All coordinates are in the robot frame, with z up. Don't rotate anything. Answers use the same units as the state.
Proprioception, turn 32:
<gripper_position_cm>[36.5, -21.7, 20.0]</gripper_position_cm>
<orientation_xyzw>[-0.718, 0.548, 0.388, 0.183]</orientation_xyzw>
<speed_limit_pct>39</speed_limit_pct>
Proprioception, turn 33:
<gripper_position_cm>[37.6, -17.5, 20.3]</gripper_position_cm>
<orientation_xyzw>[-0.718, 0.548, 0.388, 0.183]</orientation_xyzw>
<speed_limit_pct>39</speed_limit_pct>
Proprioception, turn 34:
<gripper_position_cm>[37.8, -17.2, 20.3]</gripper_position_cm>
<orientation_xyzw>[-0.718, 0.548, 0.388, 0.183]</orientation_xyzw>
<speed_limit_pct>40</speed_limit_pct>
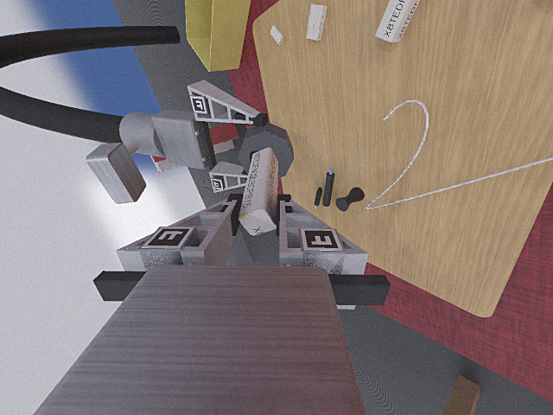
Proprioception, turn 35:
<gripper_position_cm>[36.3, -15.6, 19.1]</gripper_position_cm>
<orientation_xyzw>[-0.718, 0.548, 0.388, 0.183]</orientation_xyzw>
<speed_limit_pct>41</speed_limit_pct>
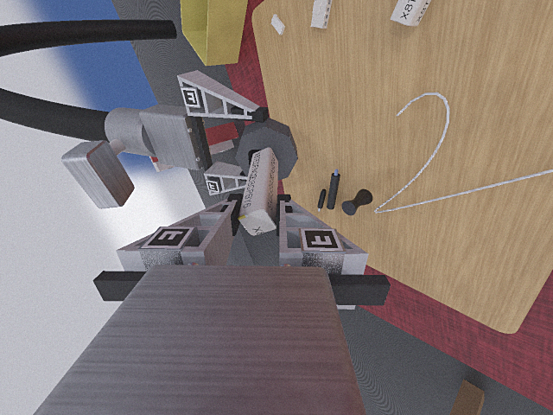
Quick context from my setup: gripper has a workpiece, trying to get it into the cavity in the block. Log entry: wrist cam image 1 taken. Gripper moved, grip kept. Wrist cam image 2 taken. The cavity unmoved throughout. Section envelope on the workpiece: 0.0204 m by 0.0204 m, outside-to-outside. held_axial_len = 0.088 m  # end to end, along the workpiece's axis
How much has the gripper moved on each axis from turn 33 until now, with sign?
[-1.3, 1.9, -1.2]
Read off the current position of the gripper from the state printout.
[36.3, -15.6, 19.1]
